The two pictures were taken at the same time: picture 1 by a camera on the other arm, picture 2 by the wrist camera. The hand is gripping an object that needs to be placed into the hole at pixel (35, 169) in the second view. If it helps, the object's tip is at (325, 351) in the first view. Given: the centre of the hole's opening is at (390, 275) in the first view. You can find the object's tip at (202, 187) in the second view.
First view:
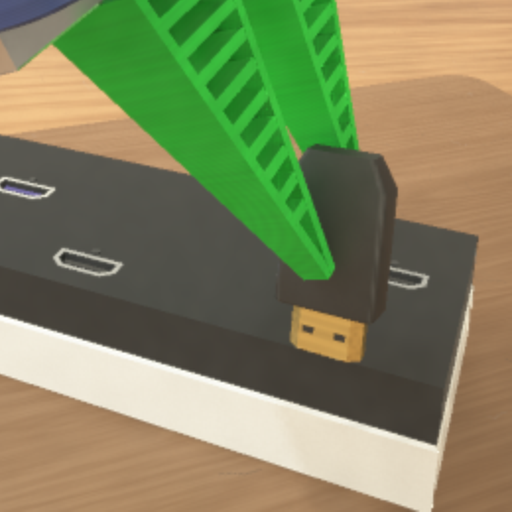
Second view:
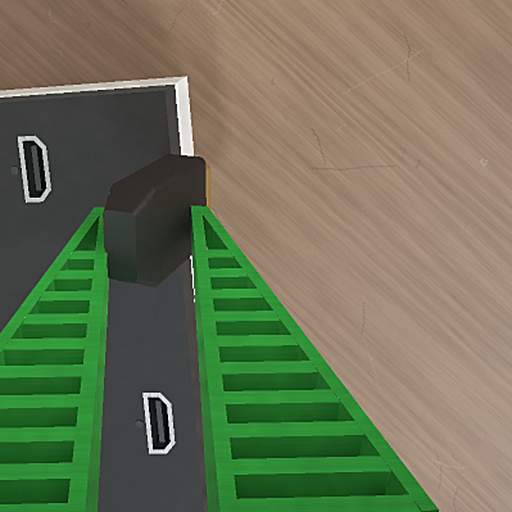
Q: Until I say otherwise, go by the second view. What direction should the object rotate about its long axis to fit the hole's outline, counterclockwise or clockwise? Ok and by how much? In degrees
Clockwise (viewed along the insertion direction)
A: 5 deg counterclockwise

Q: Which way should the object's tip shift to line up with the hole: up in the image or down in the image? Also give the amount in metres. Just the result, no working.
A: 0.0012 m up

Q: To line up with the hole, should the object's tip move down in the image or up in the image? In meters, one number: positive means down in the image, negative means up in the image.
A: -0.0012

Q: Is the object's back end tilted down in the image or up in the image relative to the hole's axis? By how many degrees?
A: 3 deg down

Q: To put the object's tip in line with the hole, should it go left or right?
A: Left

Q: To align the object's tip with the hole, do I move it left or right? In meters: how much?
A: 0.0420 m left
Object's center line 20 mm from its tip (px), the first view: (335, 249)
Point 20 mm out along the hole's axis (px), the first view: (398, 199)
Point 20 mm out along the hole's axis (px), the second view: (2, 188)
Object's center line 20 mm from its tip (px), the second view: (164, 214)
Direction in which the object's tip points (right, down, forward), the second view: [0.41, -0.20, 0.89]
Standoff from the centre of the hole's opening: 0.0072 m
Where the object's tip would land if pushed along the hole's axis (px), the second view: (206, 180)
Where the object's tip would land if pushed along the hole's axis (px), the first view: (322, 382)

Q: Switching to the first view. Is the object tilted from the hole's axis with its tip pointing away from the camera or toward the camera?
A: Toward

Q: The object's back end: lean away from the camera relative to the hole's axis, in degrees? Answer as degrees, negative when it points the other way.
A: 15
